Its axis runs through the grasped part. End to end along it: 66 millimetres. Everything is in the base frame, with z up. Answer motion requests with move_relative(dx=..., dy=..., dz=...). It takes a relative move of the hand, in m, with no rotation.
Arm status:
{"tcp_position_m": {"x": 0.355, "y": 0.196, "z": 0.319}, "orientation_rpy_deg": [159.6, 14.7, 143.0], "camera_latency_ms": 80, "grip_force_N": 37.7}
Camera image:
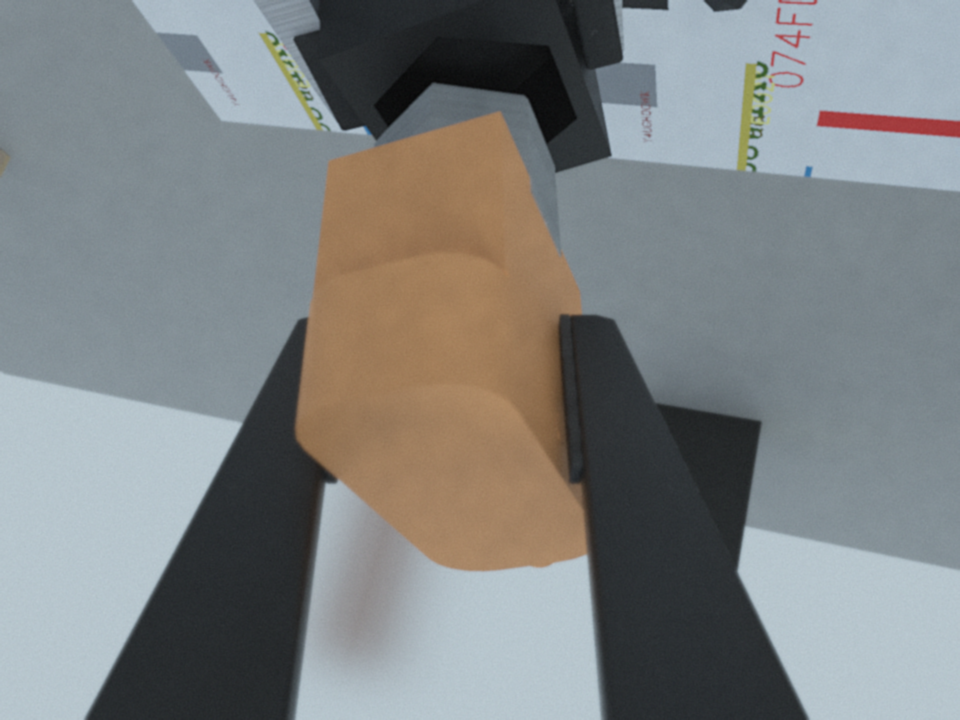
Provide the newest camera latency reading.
80 ms
